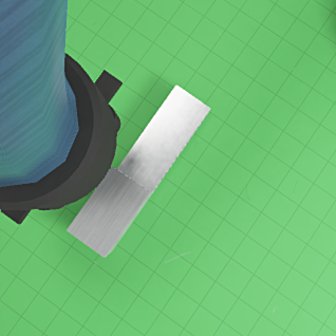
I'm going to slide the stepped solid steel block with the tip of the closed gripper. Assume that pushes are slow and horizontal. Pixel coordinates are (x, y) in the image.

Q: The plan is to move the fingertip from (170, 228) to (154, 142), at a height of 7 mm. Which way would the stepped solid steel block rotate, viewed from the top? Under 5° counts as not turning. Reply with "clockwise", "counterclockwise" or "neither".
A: counterclockwise
